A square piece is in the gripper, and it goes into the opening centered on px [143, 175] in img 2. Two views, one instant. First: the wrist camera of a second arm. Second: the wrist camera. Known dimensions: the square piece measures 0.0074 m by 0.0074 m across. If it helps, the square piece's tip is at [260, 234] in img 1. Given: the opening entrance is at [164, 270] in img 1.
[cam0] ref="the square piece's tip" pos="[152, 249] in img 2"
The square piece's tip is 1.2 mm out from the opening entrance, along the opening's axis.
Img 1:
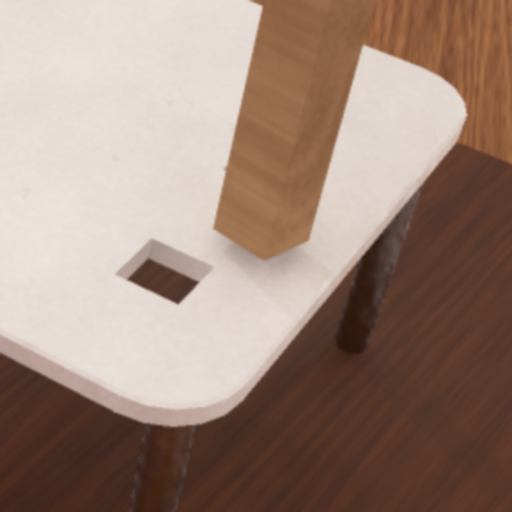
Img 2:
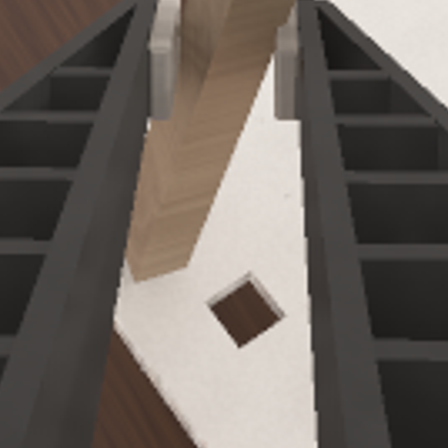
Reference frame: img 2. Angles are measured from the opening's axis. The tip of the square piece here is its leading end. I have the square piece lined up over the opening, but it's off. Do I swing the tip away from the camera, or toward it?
Toward the camera.
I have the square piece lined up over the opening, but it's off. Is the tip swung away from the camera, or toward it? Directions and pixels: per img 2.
Away from the camera.
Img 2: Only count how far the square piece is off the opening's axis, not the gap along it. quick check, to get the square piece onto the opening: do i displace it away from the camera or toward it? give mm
away from the camera, 12 mm
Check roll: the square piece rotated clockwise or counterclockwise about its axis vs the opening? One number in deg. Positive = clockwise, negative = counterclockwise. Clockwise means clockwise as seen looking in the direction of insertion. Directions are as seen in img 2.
+15.4
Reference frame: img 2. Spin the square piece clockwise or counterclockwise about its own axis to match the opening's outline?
counterclockwise
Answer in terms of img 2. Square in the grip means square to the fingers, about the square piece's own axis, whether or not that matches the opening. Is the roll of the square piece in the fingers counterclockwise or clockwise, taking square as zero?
counterclockwise
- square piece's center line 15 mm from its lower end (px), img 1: [292, 106]
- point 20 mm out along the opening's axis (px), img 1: [195, 105]
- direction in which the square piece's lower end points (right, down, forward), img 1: [-0.11, 0.75, 0.66]
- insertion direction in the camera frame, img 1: [-0.07, 0.67, 0.74]
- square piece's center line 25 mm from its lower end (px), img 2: [180, 168]
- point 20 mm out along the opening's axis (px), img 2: [150, 97]
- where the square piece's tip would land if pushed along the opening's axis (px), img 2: [151, 254]
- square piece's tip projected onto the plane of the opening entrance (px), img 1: [258, 243]
